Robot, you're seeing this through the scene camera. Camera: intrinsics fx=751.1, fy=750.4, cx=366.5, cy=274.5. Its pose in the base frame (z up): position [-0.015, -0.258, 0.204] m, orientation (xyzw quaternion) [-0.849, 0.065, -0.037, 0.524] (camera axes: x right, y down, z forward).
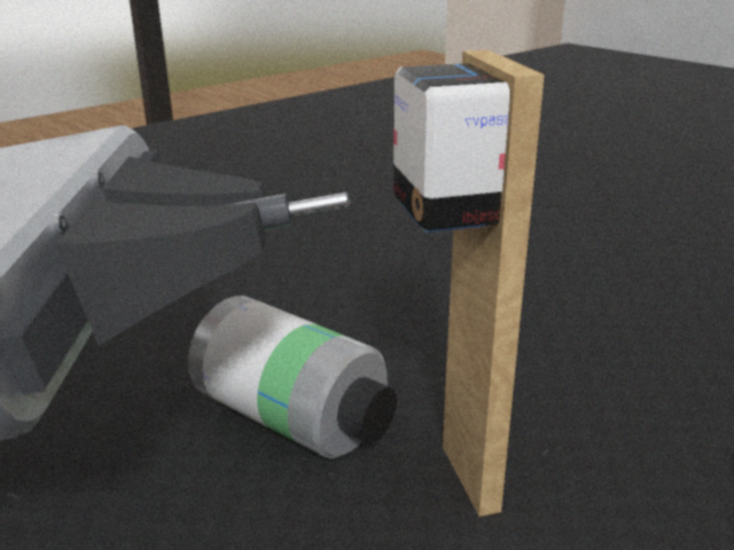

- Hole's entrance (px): (417, 204)
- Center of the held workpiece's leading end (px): (348, 199)
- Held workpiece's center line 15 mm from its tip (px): (298, 207)
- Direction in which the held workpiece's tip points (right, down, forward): [0.98, -0.16, -0.08]
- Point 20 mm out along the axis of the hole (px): (352, 210)
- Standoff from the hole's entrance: 2.1 cm

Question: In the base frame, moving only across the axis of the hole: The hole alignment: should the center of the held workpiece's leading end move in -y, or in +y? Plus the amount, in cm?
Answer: 0.0 cm

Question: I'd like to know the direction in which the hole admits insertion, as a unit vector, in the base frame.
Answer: [1.00, 0.10, 0.00]

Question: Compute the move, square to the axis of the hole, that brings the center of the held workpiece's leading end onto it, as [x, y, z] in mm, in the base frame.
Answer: [0.0, 0.3, -3.9]

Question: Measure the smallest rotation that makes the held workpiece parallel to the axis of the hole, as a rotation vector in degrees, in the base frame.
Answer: [-1, 10, 14]

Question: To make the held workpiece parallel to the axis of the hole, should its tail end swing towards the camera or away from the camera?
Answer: Towards

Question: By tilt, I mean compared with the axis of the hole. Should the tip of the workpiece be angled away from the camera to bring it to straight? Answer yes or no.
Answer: yes

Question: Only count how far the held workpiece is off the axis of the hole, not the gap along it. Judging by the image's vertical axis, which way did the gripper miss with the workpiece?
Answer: Up

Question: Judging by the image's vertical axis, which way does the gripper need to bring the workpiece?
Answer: Down
